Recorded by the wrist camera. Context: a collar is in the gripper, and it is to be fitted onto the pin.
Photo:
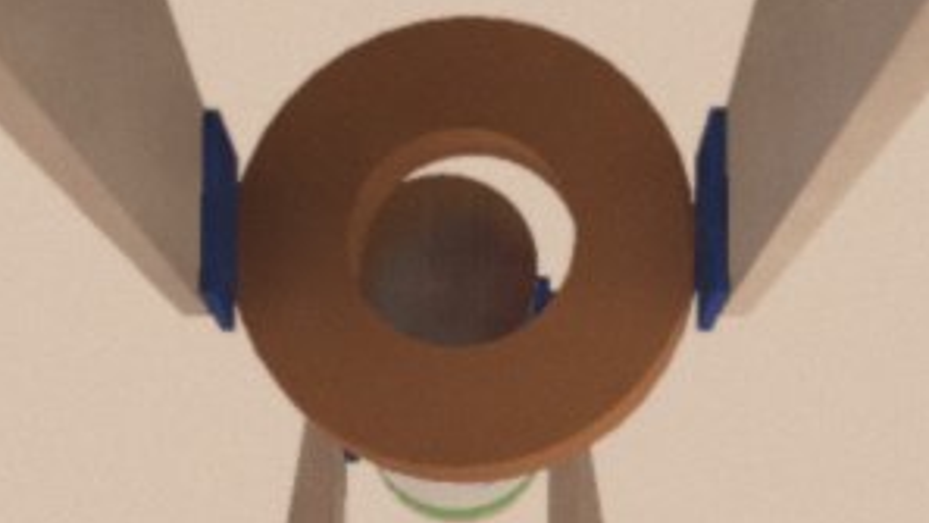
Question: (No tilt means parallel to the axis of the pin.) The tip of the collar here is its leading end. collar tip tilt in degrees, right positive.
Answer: 5.8
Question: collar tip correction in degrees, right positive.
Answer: -5.8
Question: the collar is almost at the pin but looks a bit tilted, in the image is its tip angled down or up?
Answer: its tip is angled down.
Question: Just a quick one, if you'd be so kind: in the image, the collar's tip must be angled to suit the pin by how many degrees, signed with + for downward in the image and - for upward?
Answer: -3.5°
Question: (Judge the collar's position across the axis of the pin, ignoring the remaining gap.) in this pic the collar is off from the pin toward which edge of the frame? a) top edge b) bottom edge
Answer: b
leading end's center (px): (469,261)
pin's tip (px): (442,266)
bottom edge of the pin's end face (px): (442,361)
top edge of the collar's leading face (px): (470,47)
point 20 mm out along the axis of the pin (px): (436,208)
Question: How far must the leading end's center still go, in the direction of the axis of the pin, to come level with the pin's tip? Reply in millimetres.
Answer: Unclear from nearly end-on: roughly 0 to 19 mm. A side view would settle it.
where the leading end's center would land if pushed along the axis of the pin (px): (470,282)
